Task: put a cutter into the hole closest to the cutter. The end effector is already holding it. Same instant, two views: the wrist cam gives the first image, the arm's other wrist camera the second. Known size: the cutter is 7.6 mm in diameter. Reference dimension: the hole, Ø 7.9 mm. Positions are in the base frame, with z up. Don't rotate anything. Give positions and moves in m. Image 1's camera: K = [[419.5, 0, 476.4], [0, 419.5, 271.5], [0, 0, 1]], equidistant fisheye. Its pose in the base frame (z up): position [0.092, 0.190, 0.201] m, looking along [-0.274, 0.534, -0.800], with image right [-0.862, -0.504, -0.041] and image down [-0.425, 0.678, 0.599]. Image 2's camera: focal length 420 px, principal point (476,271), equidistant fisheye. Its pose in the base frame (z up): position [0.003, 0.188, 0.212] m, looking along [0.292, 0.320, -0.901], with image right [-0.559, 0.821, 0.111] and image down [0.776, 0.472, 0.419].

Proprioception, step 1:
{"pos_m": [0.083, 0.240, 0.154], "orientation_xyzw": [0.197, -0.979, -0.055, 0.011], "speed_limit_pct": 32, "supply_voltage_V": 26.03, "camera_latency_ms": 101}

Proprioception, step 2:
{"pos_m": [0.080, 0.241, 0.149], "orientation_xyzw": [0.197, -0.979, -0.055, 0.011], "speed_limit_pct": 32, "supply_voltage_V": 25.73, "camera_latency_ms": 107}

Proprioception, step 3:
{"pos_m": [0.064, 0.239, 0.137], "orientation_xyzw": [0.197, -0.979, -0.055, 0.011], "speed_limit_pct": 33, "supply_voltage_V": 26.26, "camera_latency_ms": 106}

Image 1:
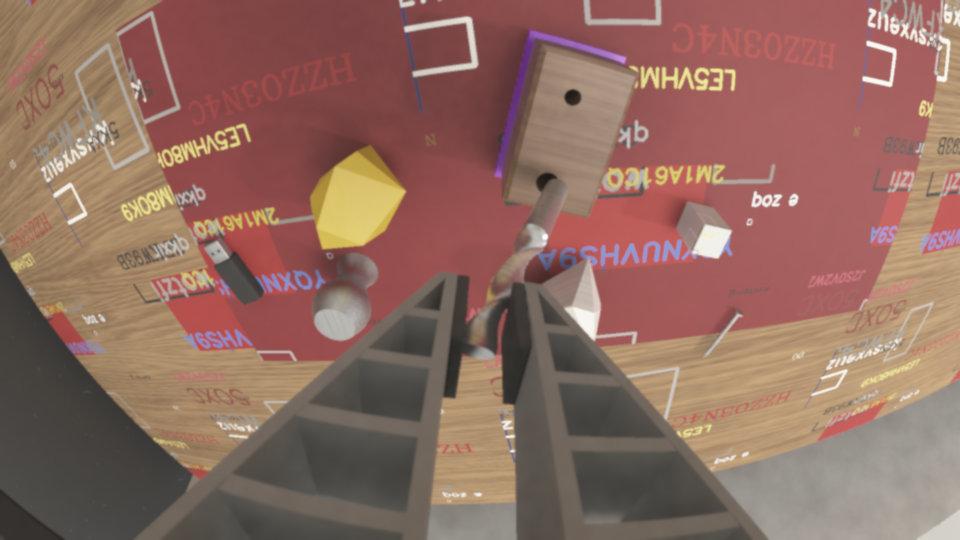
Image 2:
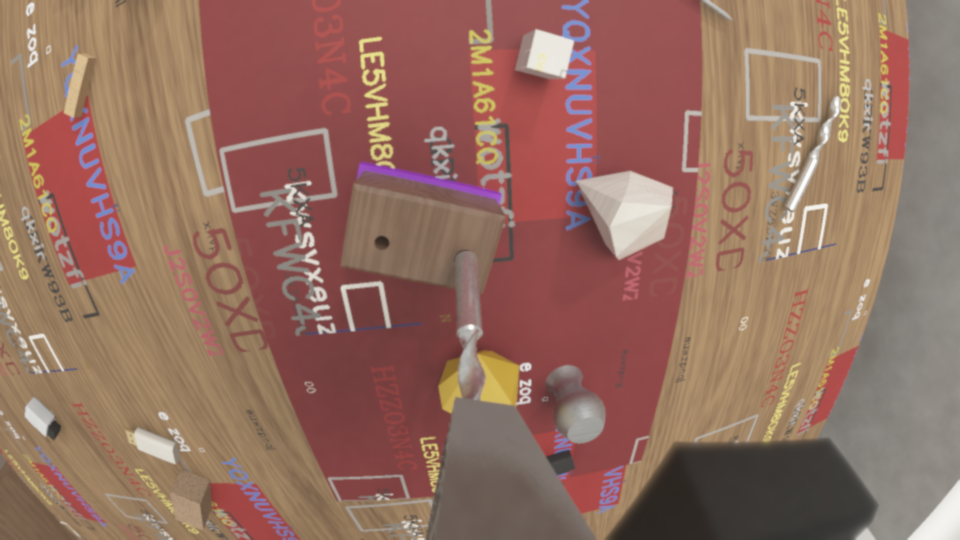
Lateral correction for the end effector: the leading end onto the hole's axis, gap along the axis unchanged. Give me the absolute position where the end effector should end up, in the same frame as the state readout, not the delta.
[0.066, 0.241, 0.137]

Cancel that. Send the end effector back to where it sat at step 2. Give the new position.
[0.080, 0.241, 0.149]
